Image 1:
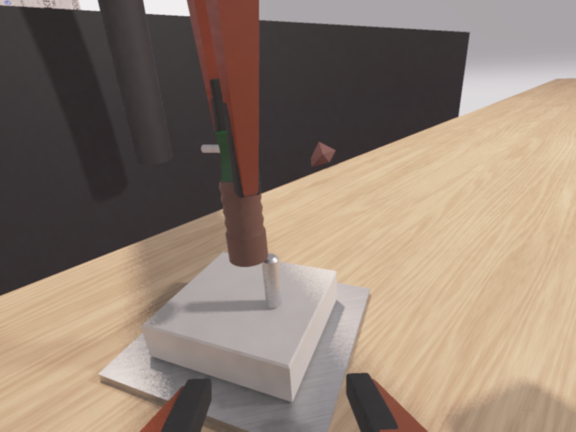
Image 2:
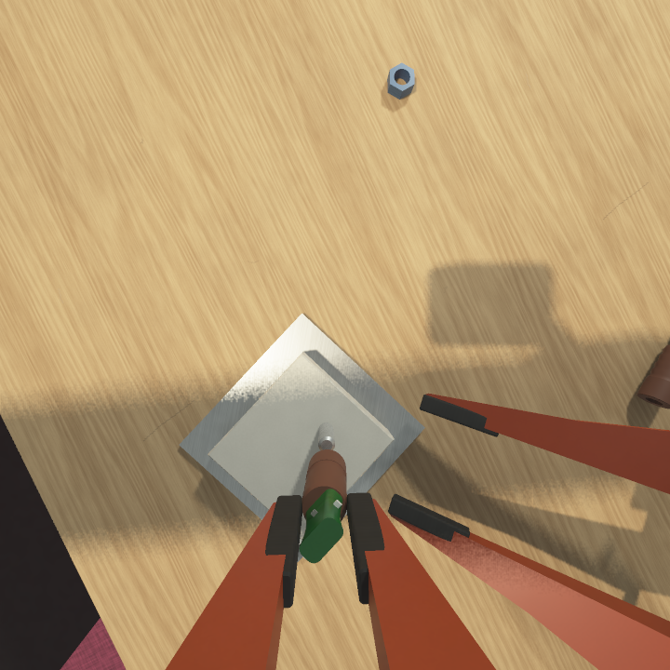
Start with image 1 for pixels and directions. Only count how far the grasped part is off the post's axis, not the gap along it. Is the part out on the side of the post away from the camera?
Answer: No

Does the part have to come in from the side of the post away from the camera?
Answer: No

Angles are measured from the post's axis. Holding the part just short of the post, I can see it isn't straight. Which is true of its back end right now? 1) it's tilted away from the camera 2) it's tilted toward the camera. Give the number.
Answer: 1

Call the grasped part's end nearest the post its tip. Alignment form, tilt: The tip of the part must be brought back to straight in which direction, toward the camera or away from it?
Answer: The tip must be brought back 2.8° away from the camera.

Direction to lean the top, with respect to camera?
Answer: Toward the camera.

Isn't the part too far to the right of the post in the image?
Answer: No

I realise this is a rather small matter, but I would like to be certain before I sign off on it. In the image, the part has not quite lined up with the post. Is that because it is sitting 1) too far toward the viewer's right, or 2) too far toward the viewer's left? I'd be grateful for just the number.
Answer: 2

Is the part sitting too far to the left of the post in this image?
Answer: Yes
